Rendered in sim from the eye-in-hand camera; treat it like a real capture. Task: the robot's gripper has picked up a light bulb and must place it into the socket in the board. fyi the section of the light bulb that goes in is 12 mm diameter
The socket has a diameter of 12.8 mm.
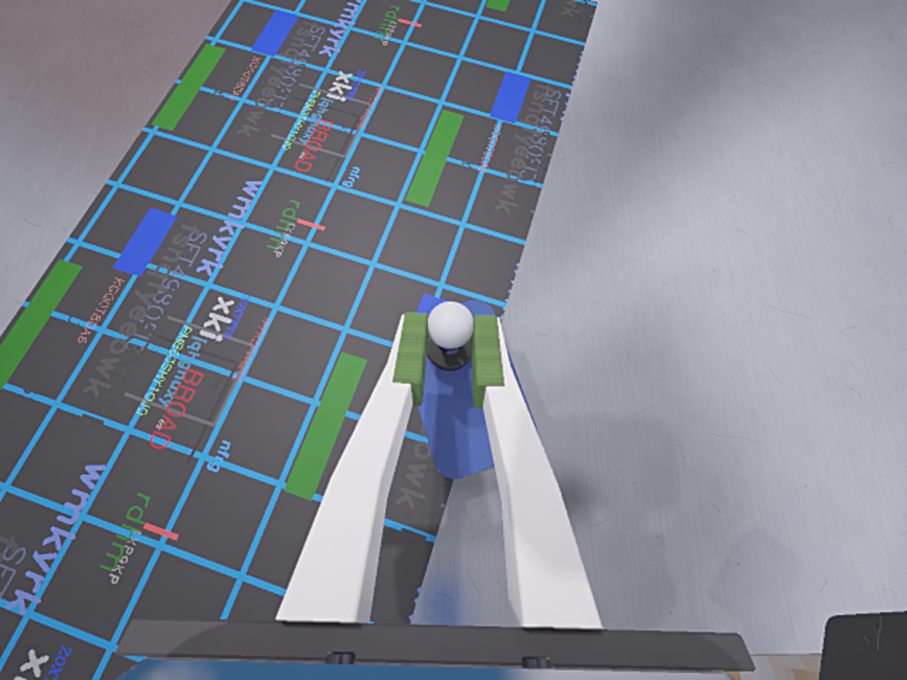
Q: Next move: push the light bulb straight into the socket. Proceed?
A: Yes. It's lined up and straight, so guide it straight in.
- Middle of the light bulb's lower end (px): (450, 339)
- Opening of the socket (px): (449, 342)
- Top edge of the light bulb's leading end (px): (450, 328)
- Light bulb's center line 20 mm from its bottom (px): (450, 328)
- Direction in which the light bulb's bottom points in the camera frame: [-0.02, 0.24, 0.97]
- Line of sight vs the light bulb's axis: 14°
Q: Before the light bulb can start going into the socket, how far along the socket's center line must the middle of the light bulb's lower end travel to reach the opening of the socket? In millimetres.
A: Can't tell exactly when looking along the axis: probably 3 to 21 mm. A side view would help.
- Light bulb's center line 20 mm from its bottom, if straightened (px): (450, 328)
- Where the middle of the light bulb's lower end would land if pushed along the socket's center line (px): (449, 342)
